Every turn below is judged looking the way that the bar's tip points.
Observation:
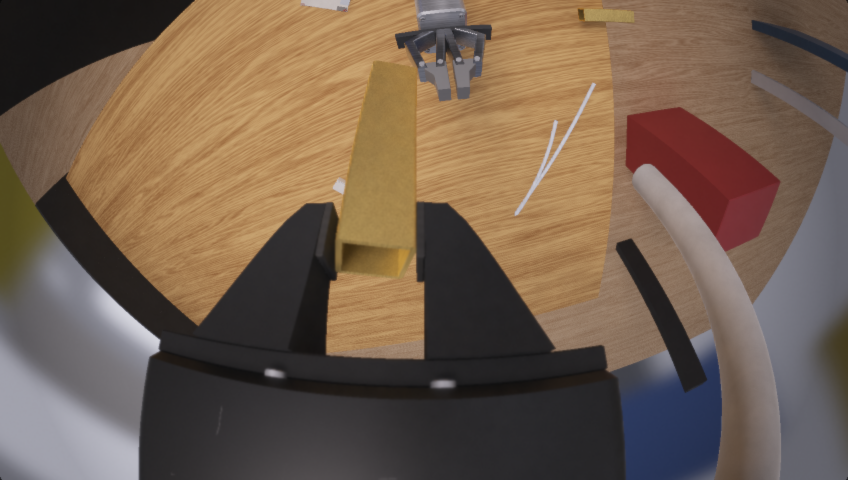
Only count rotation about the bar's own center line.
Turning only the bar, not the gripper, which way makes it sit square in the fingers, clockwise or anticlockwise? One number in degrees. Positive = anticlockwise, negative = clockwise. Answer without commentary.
14
